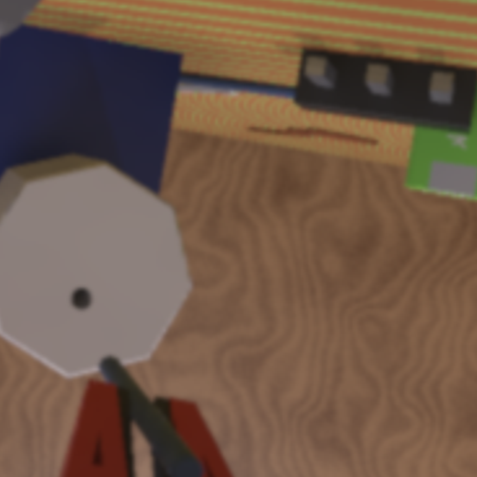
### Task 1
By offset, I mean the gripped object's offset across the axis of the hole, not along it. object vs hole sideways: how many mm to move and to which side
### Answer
1 mm, right
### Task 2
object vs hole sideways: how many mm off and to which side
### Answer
1 mm, left
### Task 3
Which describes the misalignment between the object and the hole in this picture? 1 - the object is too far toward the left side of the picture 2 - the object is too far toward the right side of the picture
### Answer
1
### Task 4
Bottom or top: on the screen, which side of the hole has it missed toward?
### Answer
bottom
